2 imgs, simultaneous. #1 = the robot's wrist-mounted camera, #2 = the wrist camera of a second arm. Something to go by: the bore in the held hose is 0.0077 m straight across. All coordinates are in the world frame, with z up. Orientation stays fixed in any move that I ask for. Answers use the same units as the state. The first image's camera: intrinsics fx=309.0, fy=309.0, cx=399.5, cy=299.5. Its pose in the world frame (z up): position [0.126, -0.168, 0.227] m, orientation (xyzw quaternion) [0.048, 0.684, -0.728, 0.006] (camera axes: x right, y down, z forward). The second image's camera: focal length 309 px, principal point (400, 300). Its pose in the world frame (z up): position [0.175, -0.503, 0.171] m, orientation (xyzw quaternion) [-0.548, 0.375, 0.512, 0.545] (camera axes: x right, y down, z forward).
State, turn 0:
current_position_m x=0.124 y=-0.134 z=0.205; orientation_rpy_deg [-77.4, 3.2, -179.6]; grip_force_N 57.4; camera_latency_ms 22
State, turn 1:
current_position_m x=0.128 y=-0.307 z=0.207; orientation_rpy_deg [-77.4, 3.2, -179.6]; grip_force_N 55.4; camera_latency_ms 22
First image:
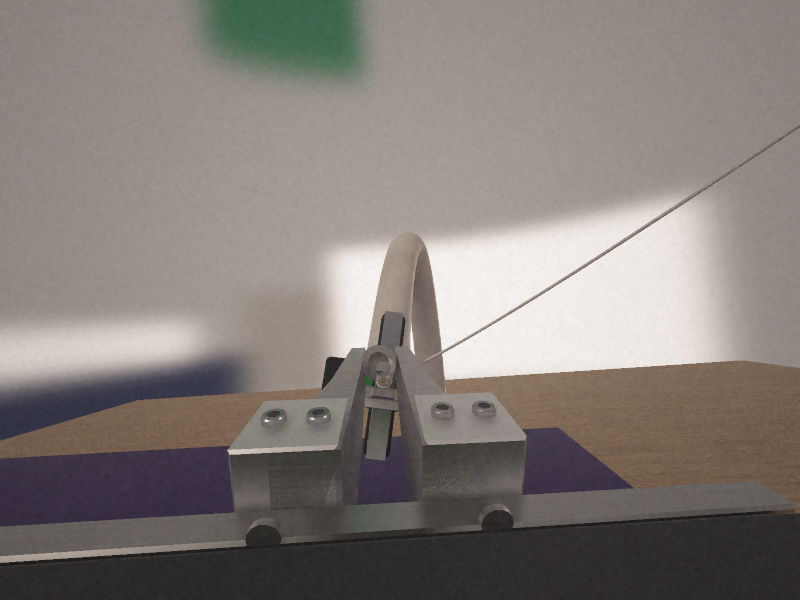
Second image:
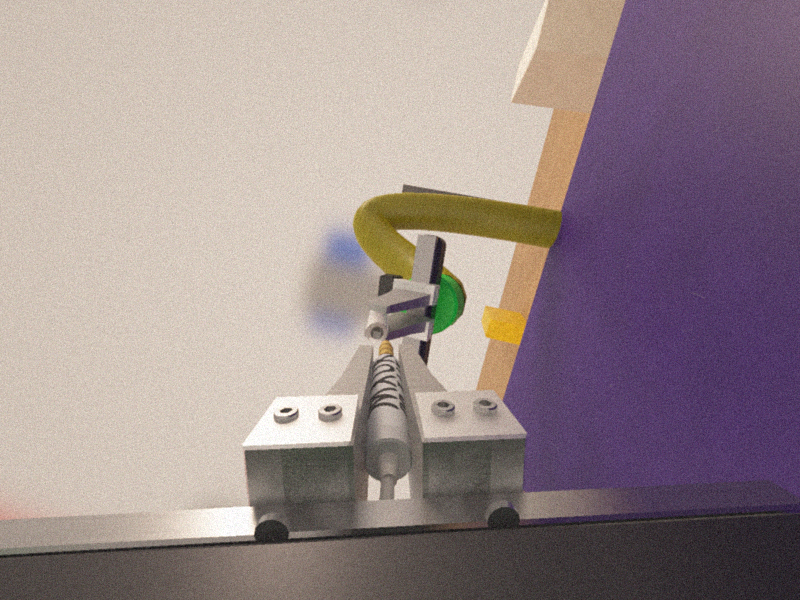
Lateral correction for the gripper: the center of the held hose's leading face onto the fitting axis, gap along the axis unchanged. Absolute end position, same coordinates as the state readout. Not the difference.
x=0.128 y=-0.306 z=0.202

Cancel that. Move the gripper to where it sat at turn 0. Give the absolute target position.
x=0.124 y=-0.134 z=0.205

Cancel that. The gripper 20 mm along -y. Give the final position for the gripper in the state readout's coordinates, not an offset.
x=0.128 y=-0.327 z=0.207
